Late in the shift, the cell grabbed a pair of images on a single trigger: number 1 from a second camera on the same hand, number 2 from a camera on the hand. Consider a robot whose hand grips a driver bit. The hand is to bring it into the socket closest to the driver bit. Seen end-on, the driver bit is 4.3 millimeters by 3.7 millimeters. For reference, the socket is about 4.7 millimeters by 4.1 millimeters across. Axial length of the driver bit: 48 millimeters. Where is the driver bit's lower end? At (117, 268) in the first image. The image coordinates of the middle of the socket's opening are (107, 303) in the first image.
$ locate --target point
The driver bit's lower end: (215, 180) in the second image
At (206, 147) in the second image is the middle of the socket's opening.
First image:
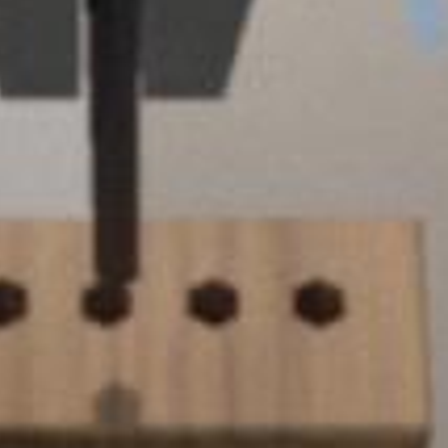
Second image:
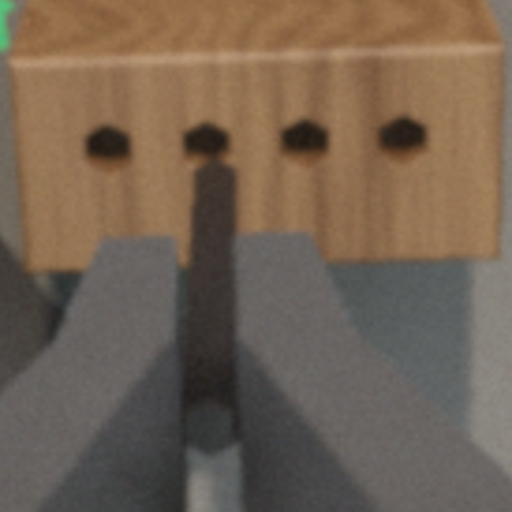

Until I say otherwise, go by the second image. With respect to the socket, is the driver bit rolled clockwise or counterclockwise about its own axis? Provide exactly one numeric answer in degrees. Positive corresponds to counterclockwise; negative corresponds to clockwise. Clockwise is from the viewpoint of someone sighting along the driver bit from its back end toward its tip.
0
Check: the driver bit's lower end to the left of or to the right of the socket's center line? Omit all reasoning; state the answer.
right
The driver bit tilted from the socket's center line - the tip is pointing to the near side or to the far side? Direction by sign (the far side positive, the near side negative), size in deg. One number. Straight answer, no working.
0
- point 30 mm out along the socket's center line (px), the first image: (104, 94)
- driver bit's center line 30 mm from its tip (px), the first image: (113, 45)
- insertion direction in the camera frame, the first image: [0.00, 0.37, 0.93]
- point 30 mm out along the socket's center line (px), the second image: (203, 278)
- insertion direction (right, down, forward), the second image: [-0.01, -0.42, 0.91]
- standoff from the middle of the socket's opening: 6.6 mm
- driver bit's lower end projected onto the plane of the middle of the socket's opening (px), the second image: (215, 154)
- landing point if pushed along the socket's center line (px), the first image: (117, 309)
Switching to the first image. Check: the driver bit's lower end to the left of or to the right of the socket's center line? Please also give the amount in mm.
right, 0.8 mm
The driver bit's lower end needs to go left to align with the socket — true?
yes
